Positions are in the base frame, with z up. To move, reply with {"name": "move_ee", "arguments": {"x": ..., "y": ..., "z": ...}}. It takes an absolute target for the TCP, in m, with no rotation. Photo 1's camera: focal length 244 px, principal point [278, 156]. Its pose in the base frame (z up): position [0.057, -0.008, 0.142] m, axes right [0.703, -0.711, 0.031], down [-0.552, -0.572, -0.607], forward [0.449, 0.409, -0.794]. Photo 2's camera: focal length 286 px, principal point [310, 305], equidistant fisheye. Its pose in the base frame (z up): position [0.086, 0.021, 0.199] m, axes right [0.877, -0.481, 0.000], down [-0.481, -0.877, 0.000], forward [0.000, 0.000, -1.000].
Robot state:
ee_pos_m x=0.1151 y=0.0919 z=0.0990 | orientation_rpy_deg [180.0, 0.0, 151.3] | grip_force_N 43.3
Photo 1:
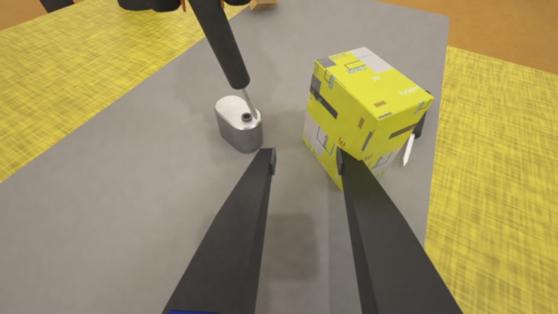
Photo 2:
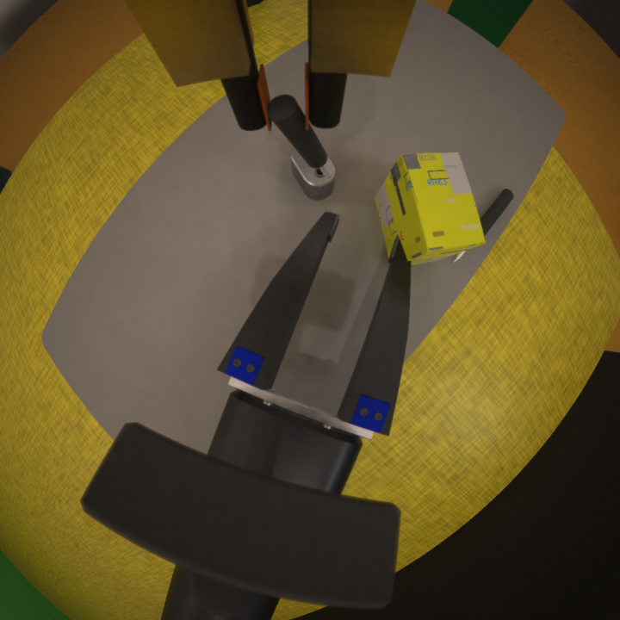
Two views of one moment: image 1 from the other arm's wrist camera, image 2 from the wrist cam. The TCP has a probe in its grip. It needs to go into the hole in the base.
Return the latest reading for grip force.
43.3 N

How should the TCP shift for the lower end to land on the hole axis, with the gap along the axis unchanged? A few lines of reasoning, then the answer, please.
Now at x=0.1151 y=0.0919 z=0.0990
Move by x=-0.0028 y=0.0078 z=0.0000
x: 0.1151 - 0.0028 = 0.1123
y: 0.0919 + 0.0078 = 0.0997
z: 0.0990 + 0.0000 = 0.0990
Answer: {"name": "move_ee", "arguments": {"x": 0.1123, "y": 0.0997, "z": 0.0990}}
